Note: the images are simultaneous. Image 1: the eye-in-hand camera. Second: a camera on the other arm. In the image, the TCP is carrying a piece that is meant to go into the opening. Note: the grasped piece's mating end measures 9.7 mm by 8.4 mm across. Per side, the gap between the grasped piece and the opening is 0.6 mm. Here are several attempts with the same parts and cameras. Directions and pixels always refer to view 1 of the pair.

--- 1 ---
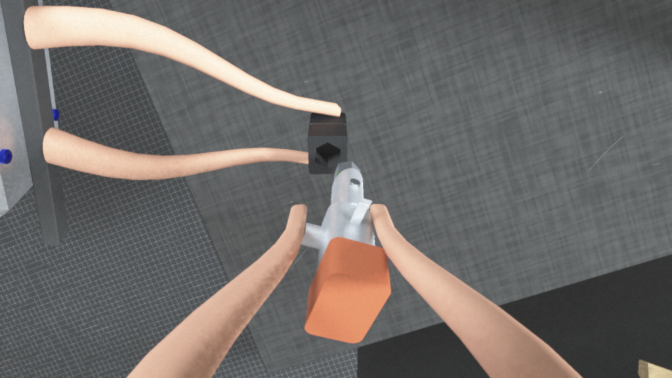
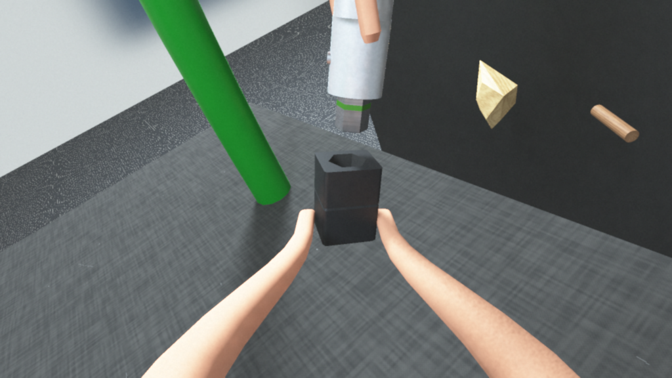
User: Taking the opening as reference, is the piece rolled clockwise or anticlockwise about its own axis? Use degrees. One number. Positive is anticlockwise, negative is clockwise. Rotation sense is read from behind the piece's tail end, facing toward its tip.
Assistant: -18
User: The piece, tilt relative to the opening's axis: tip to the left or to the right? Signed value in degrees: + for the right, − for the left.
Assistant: 2
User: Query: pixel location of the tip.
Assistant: (347, 171)
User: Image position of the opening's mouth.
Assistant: (327, 155)
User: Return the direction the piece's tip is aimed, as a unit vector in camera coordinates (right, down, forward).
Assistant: [0.03, -0.57, 0.82]
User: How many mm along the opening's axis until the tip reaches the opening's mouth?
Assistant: 7.0 mm

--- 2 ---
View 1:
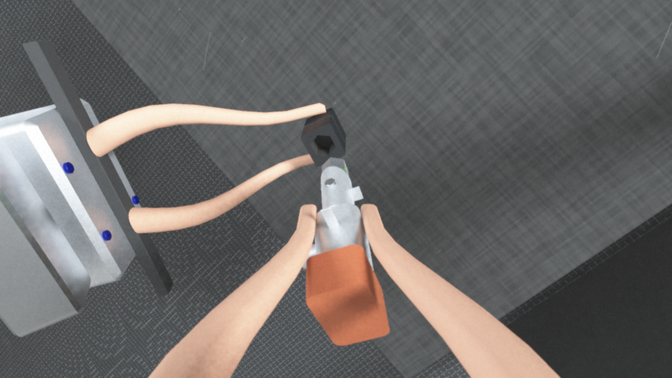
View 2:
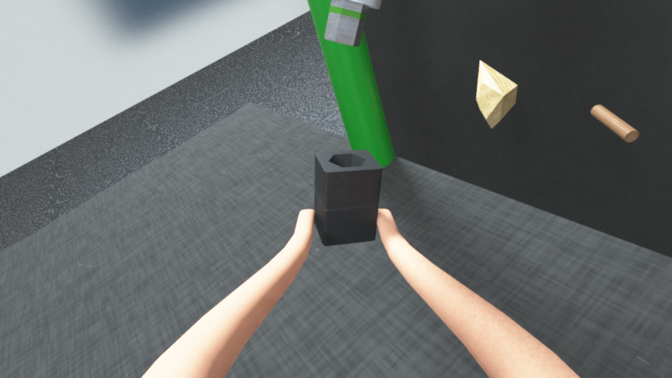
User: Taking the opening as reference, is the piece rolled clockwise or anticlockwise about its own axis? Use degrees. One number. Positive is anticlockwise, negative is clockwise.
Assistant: -6
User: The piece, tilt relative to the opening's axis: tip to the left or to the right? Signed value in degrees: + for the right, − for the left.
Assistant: -7
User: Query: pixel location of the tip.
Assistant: (334, 167)
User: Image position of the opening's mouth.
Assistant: (323, 145)
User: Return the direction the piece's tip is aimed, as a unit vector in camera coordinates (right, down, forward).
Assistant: [-0.06, -0.62, 0.78]
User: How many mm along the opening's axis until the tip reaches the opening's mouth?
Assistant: 30.4 mm

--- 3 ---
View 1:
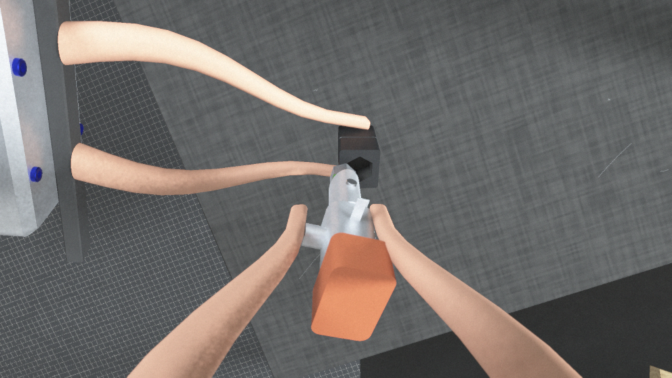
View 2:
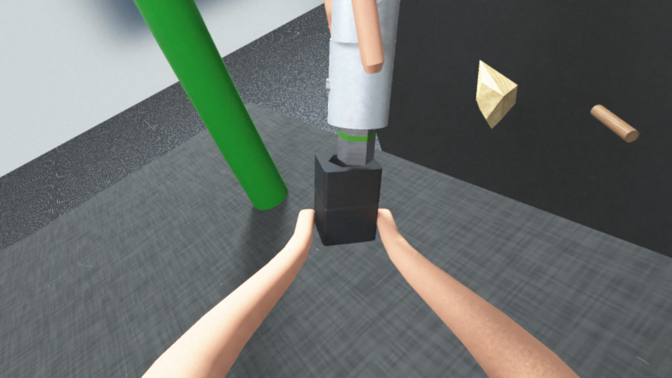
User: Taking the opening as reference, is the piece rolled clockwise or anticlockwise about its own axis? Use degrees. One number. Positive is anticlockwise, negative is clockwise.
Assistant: -15
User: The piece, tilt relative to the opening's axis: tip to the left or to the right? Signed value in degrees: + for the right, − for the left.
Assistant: 0
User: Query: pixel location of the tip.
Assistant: (342, 174)
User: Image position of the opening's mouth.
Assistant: (359, 169)
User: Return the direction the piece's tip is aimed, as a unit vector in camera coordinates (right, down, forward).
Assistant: [-0.02, -0.53, 0.85]
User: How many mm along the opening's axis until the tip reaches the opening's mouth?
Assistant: 2.7 mm

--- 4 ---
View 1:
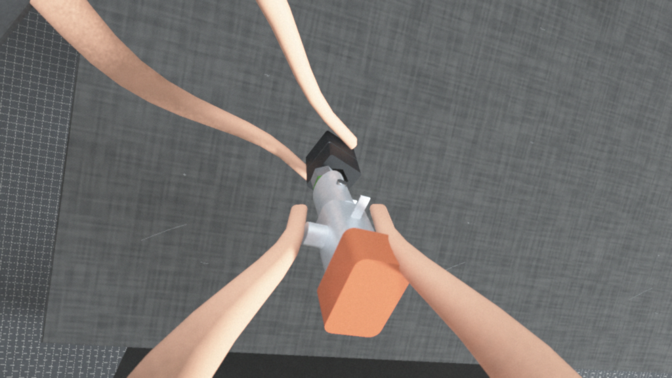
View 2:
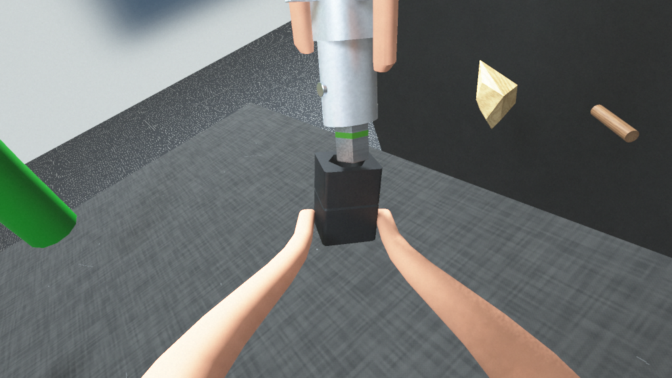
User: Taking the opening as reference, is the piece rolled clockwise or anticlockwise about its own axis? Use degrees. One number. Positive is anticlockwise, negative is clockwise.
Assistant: 16
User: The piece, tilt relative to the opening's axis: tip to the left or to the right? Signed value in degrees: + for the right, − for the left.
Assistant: -6
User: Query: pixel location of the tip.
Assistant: (323, 176)
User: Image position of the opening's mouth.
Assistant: (333, 179)
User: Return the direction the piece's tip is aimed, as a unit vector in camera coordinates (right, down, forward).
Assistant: [-0.19, -0.49, 0.85]
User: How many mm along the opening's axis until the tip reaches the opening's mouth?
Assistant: 2.9 mm

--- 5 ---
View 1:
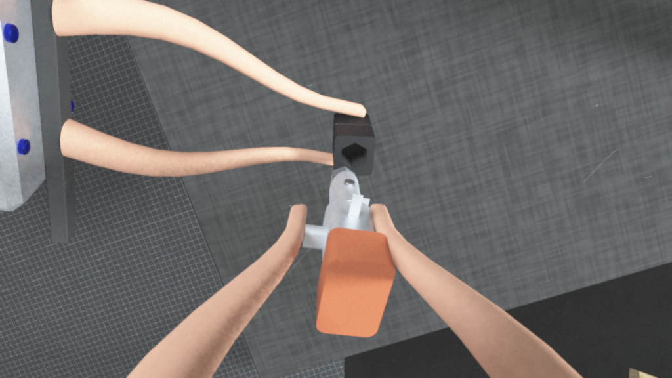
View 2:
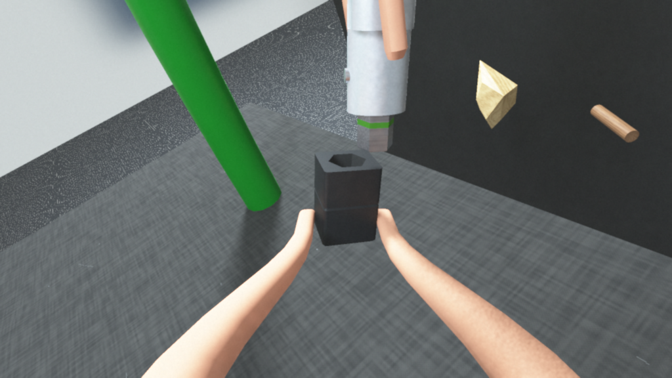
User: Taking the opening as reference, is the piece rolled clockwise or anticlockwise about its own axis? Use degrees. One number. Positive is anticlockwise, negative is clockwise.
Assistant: -7
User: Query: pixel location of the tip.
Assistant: (342, 177)
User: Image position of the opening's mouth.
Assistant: (354, 156)
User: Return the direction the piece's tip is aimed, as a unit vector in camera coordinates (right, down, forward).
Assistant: [-0.02, -0.48, 0.87]
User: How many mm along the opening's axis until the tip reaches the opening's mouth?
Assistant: 5.3 mm

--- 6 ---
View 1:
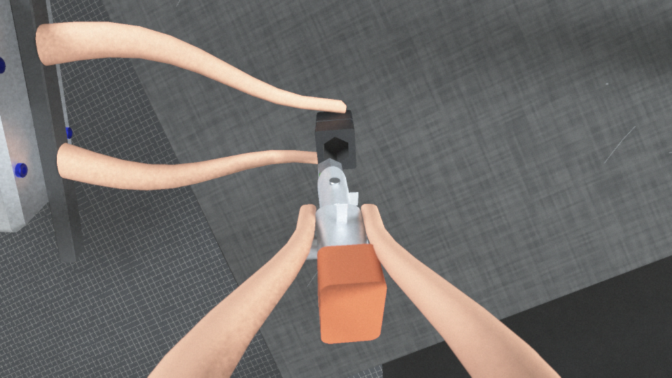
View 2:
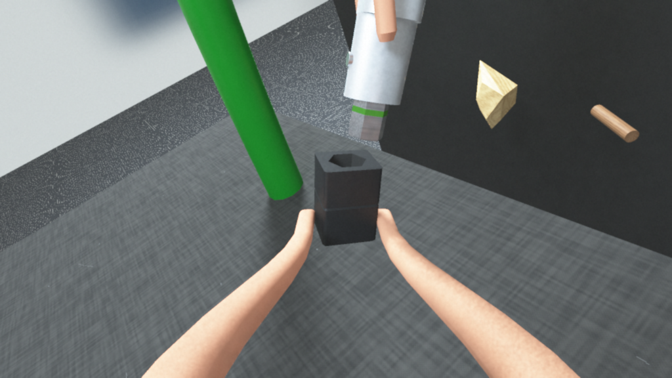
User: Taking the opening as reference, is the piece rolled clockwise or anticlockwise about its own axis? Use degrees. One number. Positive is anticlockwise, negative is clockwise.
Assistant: -4
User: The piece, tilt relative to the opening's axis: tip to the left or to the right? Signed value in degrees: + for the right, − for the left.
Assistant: -5
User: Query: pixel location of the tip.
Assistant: (329, 168)
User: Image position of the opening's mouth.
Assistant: (336, 150)
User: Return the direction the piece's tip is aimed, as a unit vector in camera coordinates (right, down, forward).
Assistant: [-0.10, -0.60, 0.79]
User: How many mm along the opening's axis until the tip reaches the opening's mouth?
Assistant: 7.6 mm
